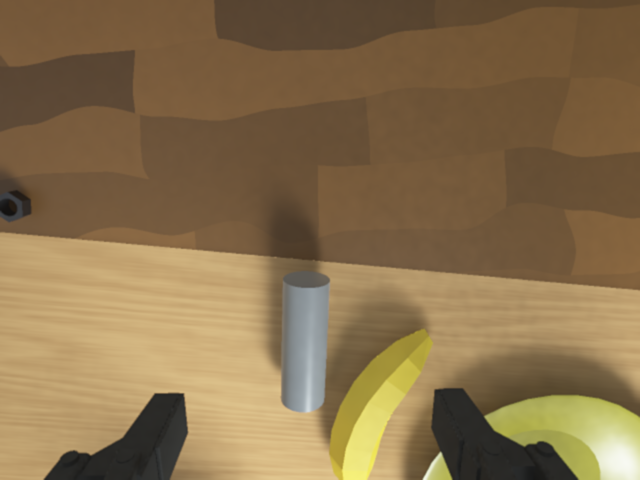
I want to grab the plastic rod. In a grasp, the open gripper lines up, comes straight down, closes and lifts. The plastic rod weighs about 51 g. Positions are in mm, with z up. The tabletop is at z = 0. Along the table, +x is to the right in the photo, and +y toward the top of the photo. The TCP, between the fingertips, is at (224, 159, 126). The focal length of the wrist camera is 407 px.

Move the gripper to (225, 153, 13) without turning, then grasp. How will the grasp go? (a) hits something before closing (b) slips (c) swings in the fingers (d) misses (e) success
e
